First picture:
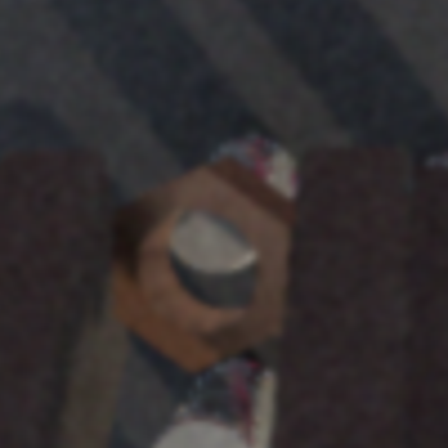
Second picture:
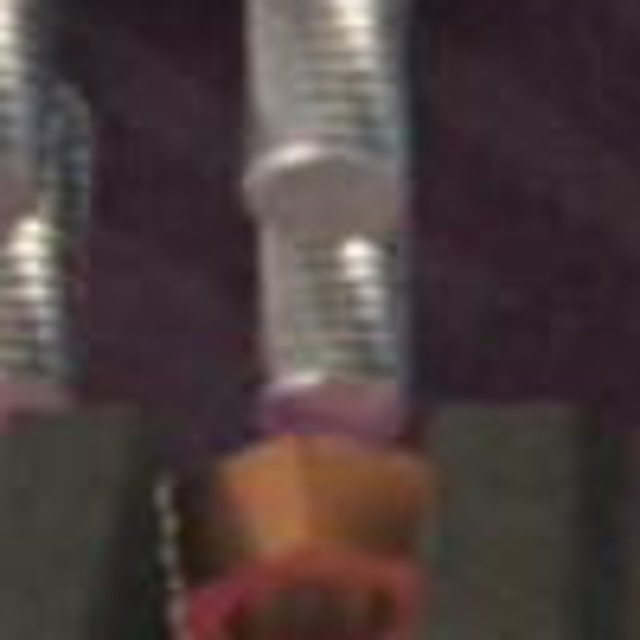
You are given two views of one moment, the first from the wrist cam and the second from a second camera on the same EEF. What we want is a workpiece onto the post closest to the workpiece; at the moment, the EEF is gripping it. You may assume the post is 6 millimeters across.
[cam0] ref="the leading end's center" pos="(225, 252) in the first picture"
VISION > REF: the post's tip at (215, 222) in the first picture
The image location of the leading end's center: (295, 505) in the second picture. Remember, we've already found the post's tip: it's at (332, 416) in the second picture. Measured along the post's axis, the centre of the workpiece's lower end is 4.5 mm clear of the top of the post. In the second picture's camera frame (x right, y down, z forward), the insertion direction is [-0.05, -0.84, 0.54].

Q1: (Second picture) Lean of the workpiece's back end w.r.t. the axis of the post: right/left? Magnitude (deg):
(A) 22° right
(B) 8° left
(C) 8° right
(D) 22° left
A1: C
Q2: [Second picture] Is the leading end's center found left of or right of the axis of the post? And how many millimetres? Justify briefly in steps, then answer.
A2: Leading end at (295, 505), post at (332, 416)
Gap along the axis ≈ 4.5 mm
Pushed straight on, it lands at (297, 405)
Its miss has a component of 35.0 px left
Scale that way ≈ 25.85 px/mm
Offset = 35.0 / 25.85 = 1.4 mm
Final answer: 1.4 mm left
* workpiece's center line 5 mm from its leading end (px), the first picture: (198, 270)
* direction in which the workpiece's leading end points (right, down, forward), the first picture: [0.17, -0.14, 0.97]
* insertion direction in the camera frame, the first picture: [0.04, -0.13, 0.99]
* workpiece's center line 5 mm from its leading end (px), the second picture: (311, 618)
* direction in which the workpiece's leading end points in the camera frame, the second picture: [-0.18, -0.82, 0.54]
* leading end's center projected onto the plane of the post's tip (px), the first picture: (237, 238)
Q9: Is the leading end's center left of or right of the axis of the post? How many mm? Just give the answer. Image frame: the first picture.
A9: 1.3 mm right
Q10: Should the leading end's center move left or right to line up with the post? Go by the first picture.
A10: left
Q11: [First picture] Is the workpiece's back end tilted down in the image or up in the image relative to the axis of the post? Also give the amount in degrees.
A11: 0°
